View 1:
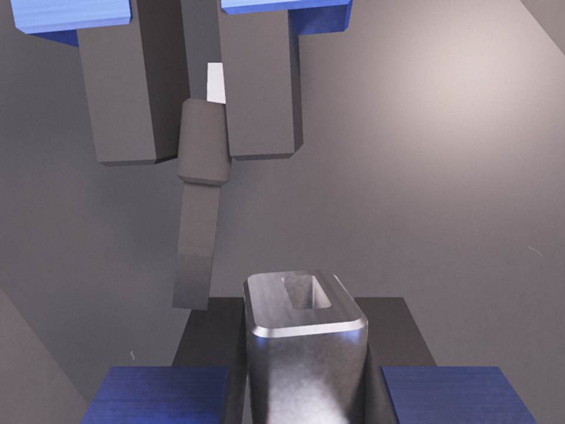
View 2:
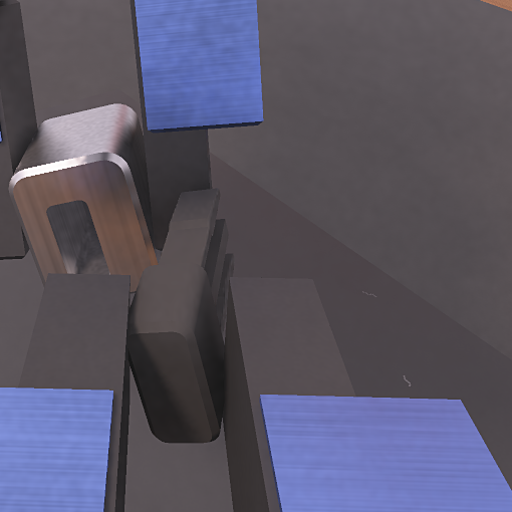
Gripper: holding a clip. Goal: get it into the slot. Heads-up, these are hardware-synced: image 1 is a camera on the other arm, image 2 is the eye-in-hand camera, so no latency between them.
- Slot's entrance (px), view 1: (304, 290)
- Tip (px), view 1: (192, 293)
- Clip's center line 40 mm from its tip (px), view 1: (211, 116)
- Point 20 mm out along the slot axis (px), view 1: (303, 207)
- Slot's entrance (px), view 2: (79, 244)
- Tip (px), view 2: (208, 227)
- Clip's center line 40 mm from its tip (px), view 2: (173, 376)
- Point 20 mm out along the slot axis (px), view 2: (63, 305)
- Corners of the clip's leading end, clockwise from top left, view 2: (180, 192), (218, 188), (235, 260), (198, 263)
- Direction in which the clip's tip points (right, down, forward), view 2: [0.22, -0.44, 0.87]
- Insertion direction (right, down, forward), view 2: [0.07, -0.40, 0.92]
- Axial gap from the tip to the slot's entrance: 0.9 mm
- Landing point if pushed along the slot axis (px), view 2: (208, 224)
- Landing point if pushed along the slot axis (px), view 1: (193, 297)
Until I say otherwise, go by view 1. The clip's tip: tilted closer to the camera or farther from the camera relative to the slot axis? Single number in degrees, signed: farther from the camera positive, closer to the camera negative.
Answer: -1
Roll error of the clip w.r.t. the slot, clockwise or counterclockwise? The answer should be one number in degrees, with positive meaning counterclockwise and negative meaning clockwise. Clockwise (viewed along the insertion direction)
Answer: -1
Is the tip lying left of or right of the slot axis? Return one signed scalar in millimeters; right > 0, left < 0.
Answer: -25.9
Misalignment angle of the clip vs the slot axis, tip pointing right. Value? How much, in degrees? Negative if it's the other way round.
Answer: -9
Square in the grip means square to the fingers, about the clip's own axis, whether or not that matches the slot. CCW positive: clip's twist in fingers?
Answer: +15°
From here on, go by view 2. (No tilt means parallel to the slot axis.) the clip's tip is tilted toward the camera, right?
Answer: yes
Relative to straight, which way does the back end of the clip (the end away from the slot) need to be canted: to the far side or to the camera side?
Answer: Camera side
